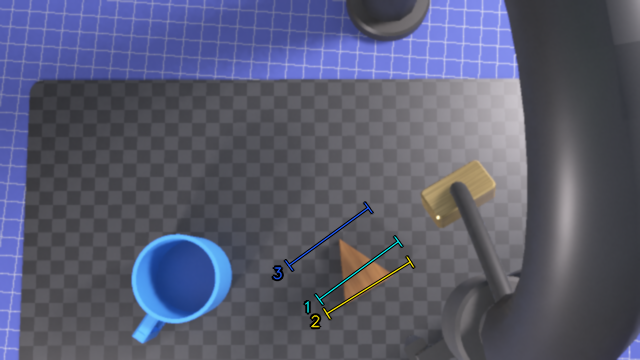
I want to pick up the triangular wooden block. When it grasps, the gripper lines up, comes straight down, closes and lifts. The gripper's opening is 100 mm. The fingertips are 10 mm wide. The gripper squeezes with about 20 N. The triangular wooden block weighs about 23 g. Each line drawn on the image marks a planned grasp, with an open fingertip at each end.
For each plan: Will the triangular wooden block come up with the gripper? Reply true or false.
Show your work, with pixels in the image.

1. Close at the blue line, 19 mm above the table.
Open fingertips: (289, 265) and (368, 207)
Way in: clear.
Between the pads: nothing. They close 4 mm to the side of it.
Answer: false
